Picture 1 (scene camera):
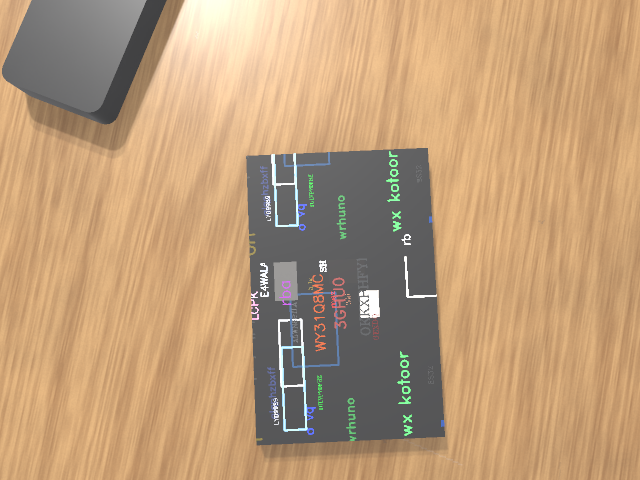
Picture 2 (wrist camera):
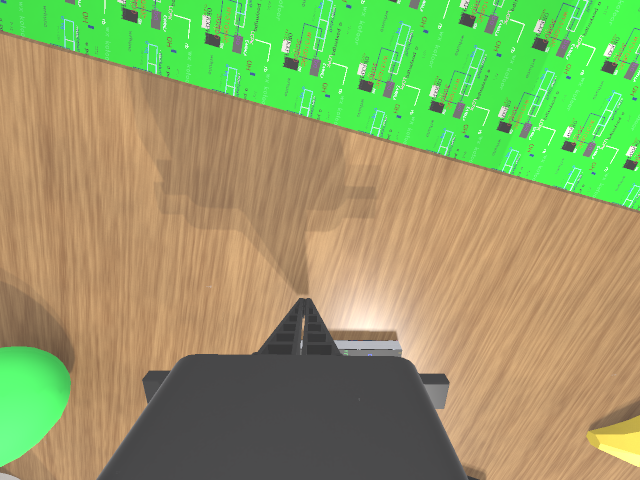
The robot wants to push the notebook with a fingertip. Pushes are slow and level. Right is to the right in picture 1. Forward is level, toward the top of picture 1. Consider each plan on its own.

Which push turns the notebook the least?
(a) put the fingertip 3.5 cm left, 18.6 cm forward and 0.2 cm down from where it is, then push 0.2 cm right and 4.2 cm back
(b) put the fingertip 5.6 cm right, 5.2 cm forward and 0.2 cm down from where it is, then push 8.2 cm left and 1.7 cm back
(a)
